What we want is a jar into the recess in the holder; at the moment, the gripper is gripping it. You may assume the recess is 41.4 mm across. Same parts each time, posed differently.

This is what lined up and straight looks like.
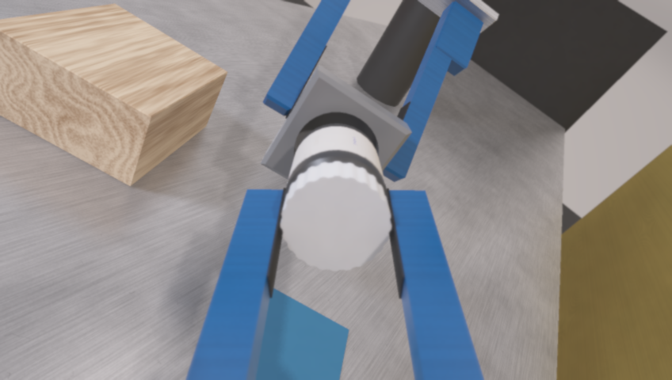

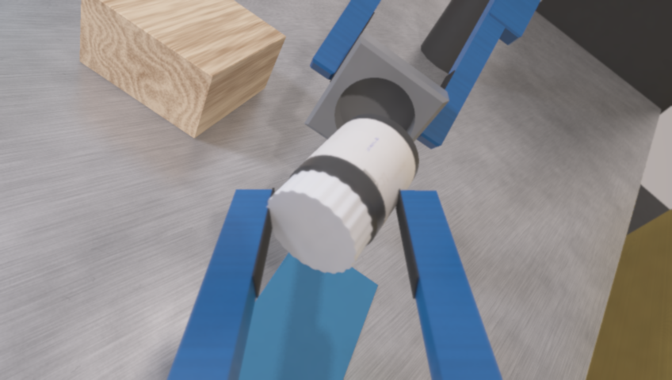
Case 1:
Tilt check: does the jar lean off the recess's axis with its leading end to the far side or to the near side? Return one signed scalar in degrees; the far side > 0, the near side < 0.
-12
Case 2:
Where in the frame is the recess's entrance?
[374, 118]
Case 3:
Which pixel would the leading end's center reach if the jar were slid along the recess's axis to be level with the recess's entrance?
[384, 124]
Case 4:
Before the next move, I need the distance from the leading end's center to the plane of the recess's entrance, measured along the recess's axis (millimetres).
35

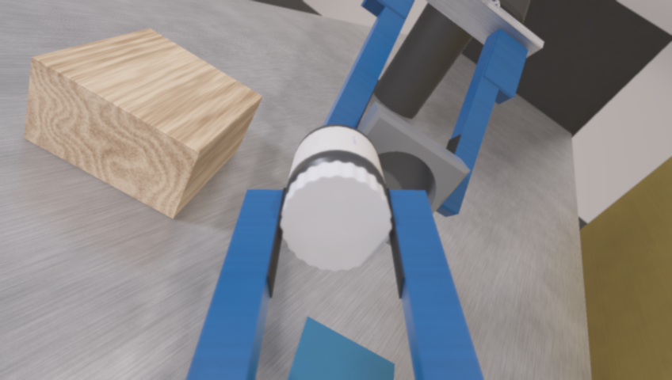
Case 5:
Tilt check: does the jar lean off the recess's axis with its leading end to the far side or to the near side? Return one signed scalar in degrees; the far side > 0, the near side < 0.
0
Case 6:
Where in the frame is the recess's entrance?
[392, 192]
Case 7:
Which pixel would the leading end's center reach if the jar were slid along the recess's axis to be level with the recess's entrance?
[336, 162]
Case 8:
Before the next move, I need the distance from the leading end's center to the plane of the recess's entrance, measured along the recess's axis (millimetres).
0

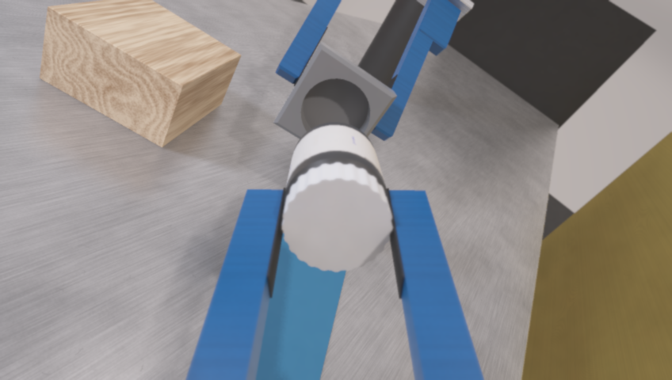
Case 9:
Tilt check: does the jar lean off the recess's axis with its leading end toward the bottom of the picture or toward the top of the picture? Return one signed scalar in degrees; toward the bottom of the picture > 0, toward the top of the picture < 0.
-2
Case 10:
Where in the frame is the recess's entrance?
[335, 114]
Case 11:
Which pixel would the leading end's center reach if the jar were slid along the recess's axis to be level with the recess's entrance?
[335, 124]
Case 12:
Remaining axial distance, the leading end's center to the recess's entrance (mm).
Unclear when looking along the axis: about 54 to 79 mm. A side view would help.

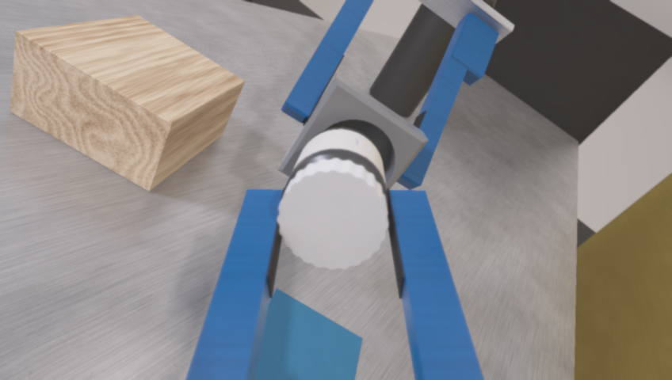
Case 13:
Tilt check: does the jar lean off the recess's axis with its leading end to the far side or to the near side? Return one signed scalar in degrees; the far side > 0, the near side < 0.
+2
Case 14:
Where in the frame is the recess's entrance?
[352, 161]
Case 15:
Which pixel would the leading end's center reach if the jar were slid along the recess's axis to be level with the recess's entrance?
[341, 158]
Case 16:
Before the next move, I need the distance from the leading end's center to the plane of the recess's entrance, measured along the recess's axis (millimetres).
12

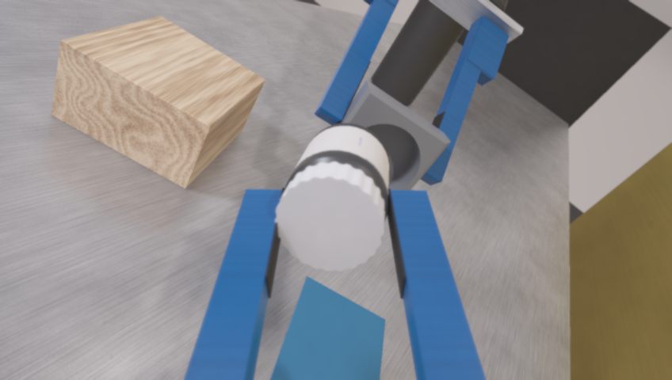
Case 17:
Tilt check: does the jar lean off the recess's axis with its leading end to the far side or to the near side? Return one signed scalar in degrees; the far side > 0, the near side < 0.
+2
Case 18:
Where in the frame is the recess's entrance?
[381, 161]
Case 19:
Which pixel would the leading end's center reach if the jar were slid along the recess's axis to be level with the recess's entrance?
[345, 141]
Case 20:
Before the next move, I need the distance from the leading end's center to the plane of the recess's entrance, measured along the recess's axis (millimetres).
29

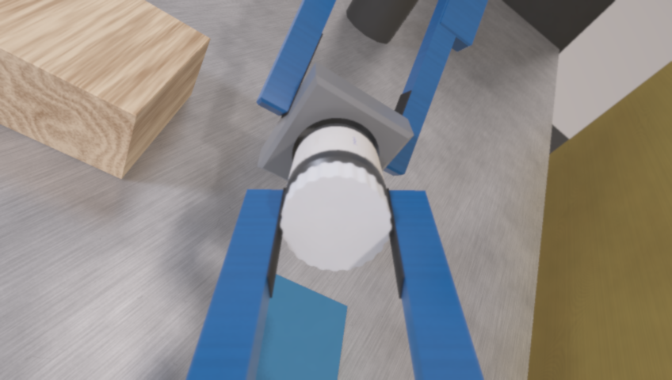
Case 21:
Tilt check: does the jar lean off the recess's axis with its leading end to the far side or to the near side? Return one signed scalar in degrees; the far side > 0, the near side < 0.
+12
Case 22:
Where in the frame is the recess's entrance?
[335, 157]
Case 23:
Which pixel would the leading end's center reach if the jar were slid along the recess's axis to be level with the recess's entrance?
[335, 155]
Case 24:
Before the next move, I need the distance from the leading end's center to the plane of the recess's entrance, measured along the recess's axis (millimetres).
6

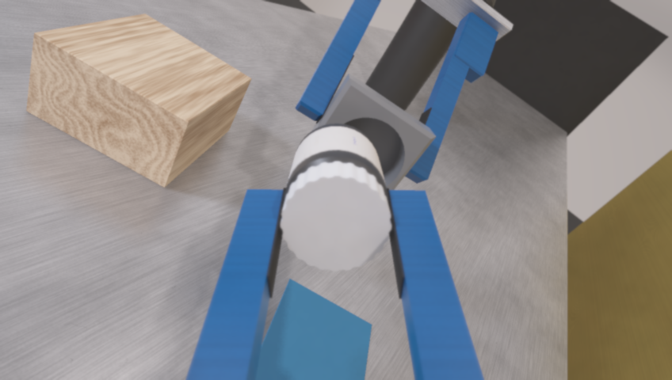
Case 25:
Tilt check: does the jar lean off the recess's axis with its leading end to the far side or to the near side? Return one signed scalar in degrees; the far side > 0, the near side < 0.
-1
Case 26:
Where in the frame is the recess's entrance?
[364, 156]
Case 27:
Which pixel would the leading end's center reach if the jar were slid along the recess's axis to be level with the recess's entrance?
[336, 147]
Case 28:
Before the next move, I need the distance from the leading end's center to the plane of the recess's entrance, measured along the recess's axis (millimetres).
22
